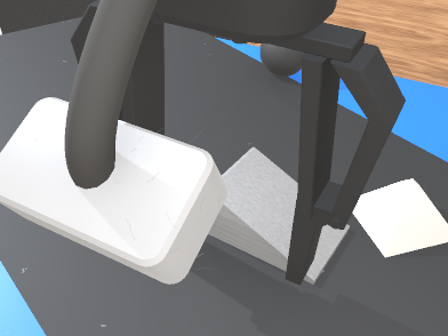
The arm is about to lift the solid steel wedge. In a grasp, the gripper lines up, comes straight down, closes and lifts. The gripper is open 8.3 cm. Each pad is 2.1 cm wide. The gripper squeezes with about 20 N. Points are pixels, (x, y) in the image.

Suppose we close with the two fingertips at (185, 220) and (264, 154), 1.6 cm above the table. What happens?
It's held firmly, and lifts cleanly.
